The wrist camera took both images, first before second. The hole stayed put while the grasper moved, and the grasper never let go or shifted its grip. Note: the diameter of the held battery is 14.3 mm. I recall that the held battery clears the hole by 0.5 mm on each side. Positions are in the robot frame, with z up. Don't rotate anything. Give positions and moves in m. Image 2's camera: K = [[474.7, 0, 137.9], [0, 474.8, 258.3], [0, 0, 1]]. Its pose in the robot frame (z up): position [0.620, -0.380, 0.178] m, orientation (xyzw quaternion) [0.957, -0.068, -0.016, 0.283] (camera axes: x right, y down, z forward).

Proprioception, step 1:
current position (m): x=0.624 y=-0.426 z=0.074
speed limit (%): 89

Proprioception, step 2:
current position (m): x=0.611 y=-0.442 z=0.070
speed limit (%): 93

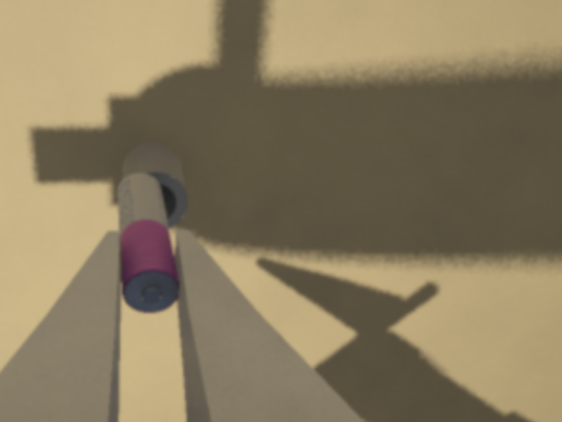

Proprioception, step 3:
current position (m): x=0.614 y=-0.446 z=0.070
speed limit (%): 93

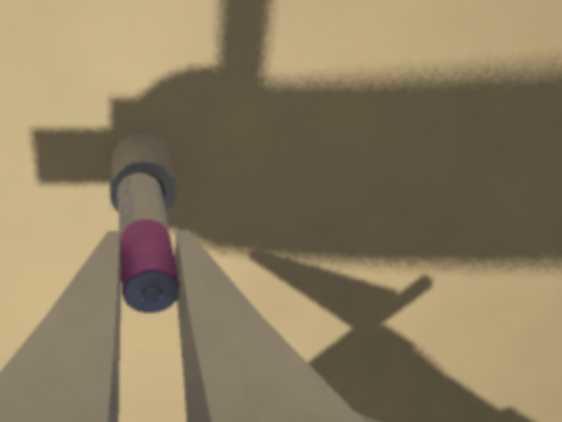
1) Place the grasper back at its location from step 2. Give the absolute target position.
x=0.611 y=-0.442 z=0.070
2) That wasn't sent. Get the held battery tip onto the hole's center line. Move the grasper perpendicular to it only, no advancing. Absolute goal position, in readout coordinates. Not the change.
x=0.615 y=-0.449 z=0.070
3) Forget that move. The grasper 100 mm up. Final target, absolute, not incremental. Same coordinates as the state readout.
x=0.614 y=-0.446 z=0.170
